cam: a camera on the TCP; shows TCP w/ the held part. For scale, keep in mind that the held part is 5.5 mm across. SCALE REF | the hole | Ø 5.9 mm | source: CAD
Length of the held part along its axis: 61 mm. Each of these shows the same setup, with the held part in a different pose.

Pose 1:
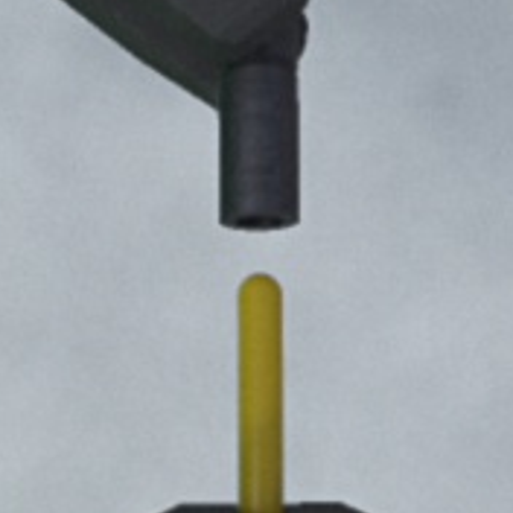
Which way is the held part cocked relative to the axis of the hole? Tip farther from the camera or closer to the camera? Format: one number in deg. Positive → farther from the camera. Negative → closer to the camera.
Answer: 0

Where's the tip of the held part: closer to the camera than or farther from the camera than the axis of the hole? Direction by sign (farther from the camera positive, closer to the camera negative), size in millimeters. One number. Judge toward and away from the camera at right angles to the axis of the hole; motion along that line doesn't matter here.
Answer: 0.0

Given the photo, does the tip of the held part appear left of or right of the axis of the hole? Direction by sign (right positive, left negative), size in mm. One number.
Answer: 0.0

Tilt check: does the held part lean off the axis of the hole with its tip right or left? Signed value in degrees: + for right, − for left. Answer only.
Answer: 0

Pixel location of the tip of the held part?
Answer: x=259, y=273

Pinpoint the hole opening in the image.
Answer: x=259, y=221

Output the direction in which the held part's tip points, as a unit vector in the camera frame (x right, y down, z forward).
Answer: [-0.01, -1.00, 0.00]

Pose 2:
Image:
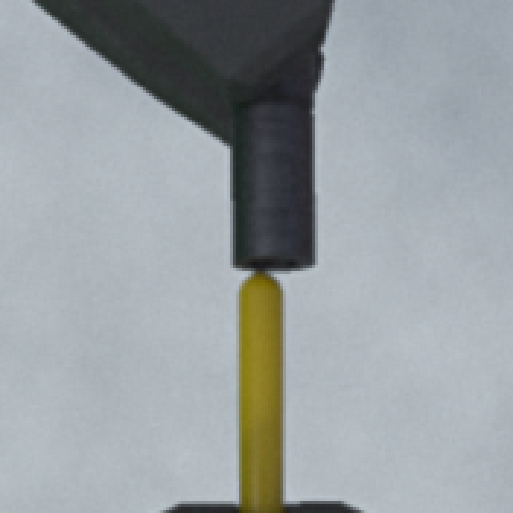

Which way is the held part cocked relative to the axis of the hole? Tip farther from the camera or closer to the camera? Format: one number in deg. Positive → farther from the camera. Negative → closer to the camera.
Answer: 0

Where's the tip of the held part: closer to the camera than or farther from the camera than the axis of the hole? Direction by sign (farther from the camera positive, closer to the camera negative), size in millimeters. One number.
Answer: 4.1

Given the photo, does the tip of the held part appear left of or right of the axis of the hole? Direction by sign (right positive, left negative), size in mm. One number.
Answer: -1.5

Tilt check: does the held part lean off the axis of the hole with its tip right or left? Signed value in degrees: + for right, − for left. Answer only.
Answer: 0

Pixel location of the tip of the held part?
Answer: x=260, y=273

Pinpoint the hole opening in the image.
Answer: x=273, y=264

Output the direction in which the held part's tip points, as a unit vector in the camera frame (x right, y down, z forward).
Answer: [0.00, -1.00, 0.00]

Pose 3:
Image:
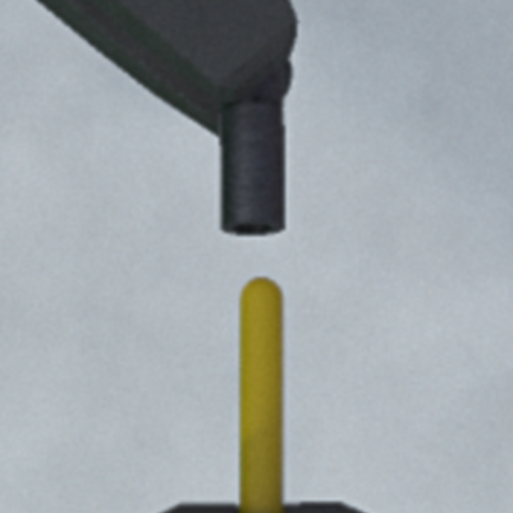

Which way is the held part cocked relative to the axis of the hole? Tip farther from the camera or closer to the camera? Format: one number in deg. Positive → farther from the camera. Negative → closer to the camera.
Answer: 9

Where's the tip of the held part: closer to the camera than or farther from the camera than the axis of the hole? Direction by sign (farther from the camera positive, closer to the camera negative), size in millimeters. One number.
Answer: -25.0

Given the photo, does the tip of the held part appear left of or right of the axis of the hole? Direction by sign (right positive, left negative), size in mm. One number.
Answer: 1.1

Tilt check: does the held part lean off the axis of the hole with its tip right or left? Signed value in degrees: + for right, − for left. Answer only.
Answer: 0

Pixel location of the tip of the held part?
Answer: x=261, y=278

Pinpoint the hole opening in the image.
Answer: x=252, y=228

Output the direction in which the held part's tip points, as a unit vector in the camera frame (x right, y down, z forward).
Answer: [0.00, -0.99, 0.14]

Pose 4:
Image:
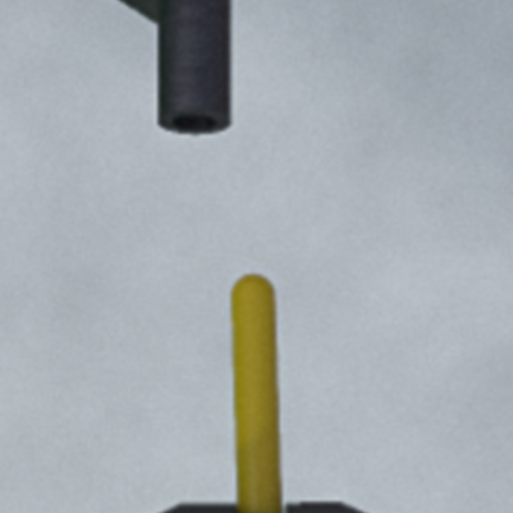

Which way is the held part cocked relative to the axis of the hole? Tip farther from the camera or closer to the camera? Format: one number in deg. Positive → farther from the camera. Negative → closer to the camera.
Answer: 2

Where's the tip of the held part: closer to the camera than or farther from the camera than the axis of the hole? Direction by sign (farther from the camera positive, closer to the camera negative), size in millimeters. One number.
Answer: -8.9

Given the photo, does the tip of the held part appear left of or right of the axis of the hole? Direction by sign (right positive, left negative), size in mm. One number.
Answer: 7.1

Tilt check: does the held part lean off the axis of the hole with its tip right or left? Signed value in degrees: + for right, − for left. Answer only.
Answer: -2

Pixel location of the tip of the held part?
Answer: x=252, y=274

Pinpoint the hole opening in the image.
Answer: x=194, y=122

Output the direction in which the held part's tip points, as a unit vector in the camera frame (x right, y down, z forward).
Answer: [-0.03, -1.00, 0.04]

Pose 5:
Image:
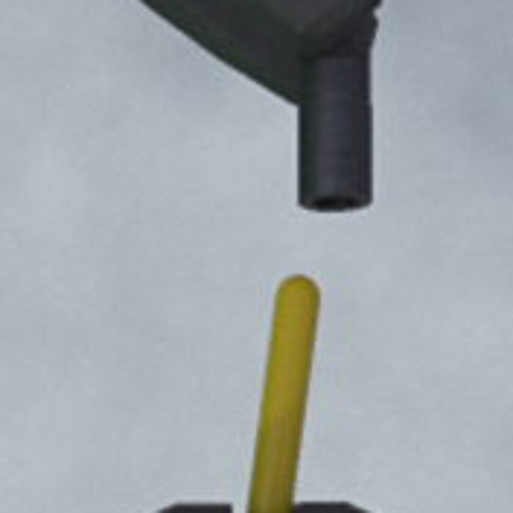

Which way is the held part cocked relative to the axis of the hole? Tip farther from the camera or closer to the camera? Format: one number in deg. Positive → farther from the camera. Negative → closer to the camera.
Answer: -1

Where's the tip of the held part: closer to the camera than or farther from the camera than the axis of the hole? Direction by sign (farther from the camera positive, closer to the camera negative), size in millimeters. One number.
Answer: -10.5

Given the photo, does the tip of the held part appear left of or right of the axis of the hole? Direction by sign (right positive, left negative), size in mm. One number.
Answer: -4.2

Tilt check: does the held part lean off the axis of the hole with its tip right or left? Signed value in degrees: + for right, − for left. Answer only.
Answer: 8

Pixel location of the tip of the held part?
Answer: x=301, y=275

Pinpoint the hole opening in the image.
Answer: x=335, y=202

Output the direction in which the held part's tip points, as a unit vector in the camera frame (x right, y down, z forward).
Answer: [0.13, -0.99, 0.00]

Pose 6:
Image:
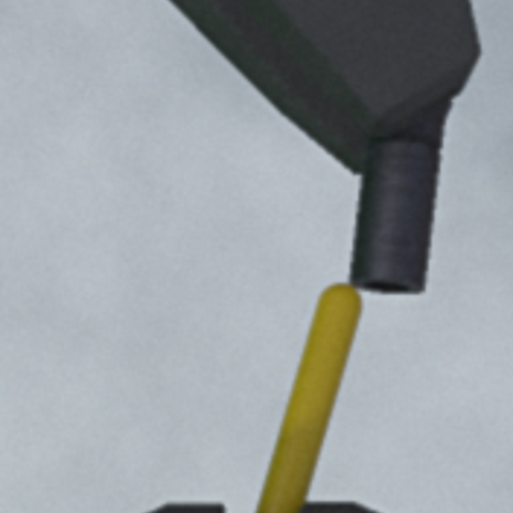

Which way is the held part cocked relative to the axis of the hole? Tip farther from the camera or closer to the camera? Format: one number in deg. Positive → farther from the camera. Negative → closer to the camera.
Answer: 1

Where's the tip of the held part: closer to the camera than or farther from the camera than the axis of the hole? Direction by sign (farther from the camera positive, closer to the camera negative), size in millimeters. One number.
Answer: -7.5

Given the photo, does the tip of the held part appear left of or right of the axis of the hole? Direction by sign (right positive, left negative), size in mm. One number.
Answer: -4.8

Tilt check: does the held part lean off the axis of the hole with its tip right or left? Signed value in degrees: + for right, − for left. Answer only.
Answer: 10

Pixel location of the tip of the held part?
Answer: x=346, y=284

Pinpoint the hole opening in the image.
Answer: x=386, y=286

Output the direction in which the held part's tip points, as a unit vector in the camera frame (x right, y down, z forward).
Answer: [0.28, -0.96, 0.00]

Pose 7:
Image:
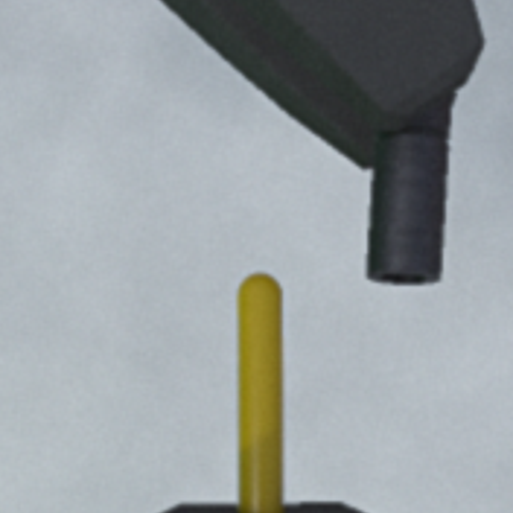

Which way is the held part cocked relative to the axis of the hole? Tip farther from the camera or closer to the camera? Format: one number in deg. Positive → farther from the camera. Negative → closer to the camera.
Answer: 0

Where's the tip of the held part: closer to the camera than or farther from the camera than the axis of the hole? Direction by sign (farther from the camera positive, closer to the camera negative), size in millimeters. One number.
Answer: -10.6

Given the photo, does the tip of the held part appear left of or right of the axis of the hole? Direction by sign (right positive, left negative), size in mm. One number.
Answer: -17.4

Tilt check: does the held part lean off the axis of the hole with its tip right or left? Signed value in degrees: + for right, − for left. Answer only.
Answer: -4

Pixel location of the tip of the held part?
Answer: x=259, y=273

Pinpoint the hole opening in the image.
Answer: x=403, y=278

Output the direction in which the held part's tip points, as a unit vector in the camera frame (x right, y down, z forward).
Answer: [-0.01, -1.00, 0.00]

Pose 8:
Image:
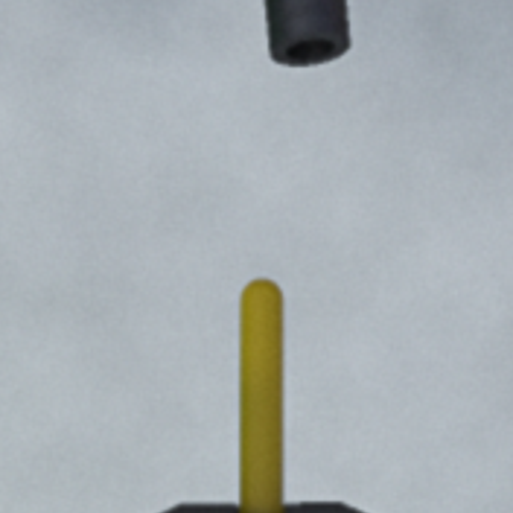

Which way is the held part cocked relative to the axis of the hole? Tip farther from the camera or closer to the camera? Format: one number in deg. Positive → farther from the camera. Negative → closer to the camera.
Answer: 10

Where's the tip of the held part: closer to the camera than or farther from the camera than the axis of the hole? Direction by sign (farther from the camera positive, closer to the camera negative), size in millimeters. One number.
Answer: 5.8

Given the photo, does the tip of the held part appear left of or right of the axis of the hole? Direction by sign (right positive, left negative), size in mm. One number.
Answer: -8.4

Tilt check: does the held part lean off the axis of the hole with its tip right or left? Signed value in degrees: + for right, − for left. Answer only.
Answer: 5

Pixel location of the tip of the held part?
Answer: x=261, y=279

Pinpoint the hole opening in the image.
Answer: x=310, y=50

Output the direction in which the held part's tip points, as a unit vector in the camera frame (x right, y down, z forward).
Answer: [0.00, -0.99, 0.17]
